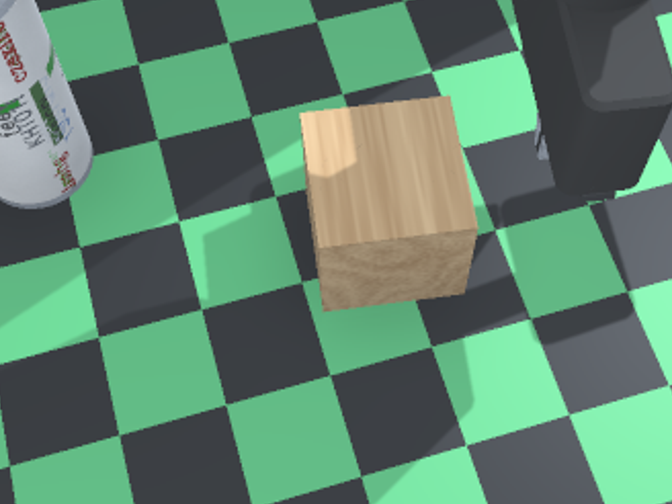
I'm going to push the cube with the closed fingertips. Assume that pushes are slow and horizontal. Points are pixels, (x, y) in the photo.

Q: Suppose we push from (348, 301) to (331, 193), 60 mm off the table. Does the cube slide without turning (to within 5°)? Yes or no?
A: No
